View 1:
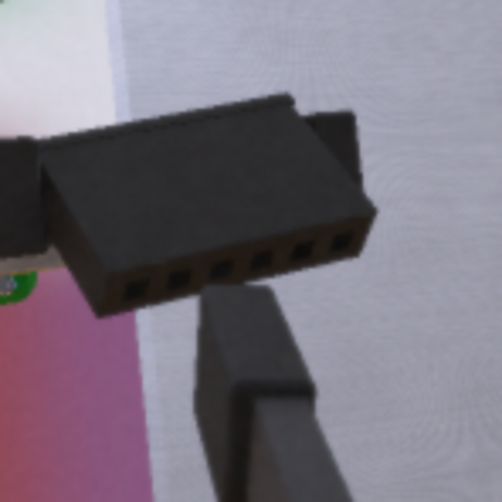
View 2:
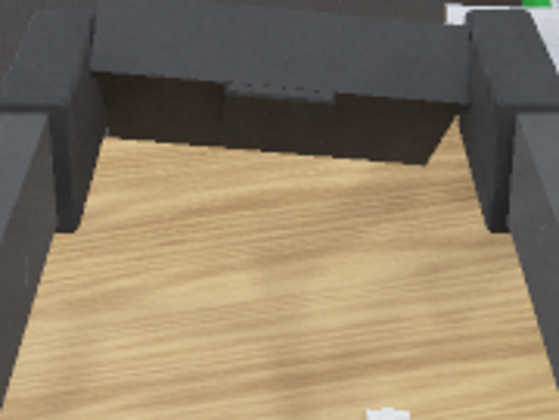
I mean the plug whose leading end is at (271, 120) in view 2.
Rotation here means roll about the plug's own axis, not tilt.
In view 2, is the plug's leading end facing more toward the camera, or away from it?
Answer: away
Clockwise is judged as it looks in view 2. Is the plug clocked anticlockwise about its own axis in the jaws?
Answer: no
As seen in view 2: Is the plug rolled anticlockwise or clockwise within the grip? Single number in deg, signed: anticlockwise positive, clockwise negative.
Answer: -4
